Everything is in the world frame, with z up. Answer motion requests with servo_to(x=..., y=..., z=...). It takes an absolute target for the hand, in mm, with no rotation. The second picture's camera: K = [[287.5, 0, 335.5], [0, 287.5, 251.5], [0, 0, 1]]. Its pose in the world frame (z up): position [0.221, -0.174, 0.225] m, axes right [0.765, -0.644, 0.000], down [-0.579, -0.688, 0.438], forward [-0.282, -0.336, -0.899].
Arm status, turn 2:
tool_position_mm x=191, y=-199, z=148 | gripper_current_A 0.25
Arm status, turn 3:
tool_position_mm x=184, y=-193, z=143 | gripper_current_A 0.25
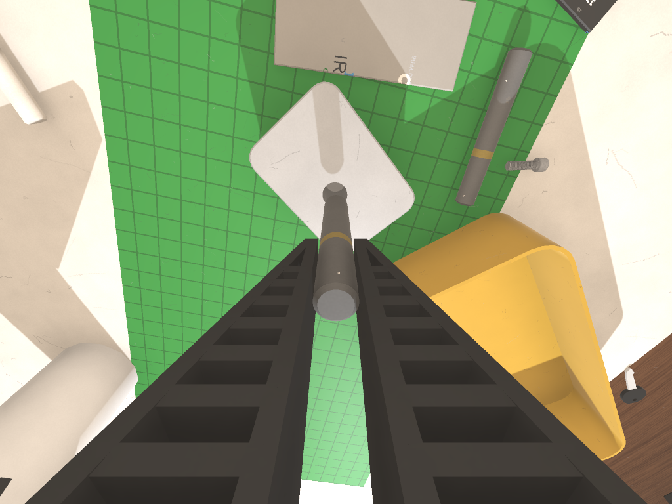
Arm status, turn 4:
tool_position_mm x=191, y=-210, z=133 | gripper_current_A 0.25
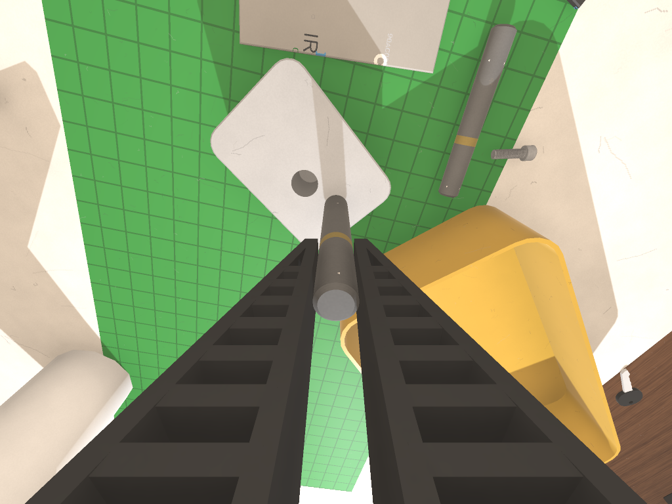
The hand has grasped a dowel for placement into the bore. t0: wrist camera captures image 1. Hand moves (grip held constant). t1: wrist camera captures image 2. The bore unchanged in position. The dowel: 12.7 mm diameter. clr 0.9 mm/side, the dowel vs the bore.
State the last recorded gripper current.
0.25 A
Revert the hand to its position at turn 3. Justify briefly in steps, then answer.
Now at x=191, y=-210, z=133
Move by x=-7, y=17, z=10
x: 191 - 7 = 184
y: -210 + 17 = -193
z: 133 + 10 = 143
Answer: servo_to(x=184, y=-193, z=143)
